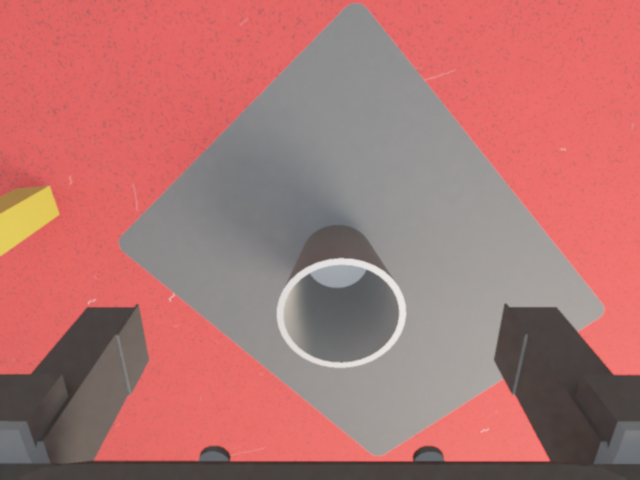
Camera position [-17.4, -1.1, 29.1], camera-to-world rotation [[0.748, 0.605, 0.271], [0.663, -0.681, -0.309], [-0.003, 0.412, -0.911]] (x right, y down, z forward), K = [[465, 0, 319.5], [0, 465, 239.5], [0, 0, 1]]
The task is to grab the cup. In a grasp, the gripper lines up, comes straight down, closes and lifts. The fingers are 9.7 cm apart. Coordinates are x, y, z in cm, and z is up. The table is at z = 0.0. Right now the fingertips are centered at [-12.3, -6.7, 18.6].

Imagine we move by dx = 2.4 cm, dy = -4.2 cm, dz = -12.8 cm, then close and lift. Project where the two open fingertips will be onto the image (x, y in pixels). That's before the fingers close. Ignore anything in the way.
[218, 268] and [389, 268]

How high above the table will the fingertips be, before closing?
5.8 cm

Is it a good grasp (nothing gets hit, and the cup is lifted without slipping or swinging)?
No

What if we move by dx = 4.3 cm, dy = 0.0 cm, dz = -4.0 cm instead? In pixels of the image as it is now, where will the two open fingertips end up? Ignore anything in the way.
[278, 332] and [535, 332]

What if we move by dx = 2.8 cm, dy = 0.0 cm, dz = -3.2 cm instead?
[244, 322] and [518, 322]

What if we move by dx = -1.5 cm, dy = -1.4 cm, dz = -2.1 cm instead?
[104, 294] and [411, 294]

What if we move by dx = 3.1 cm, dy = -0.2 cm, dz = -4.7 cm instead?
[252, 308] and [504, 308]

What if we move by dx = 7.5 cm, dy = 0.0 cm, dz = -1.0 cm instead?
[344, 438] and [632, 438]

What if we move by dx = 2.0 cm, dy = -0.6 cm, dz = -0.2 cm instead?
[192, 377] and [523, 377]

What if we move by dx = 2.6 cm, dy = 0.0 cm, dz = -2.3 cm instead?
[235, 335] and [525, 335]
